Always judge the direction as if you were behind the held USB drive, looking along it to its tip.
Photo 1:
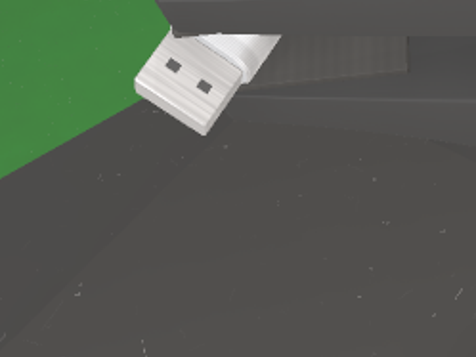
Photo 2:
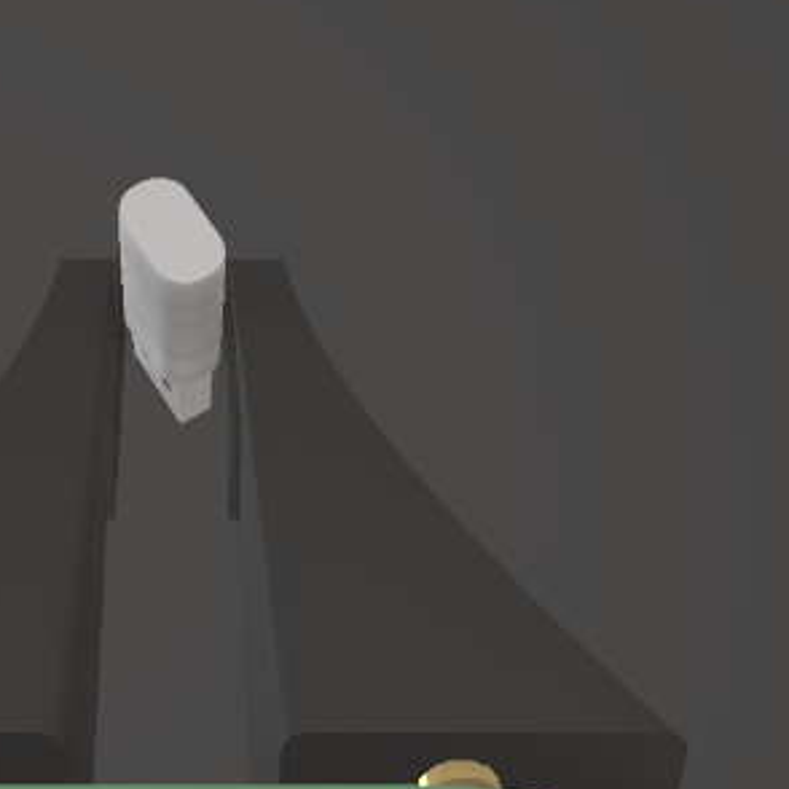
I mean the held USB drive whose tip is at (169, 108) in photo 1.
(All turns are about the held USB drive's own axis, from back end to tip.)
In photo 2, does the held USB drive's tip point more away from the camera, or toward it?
Away
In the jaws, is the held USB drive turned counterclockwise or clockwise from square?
Counterclockwise
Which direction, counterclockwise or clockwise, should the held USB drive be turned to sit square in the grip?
Clockwise
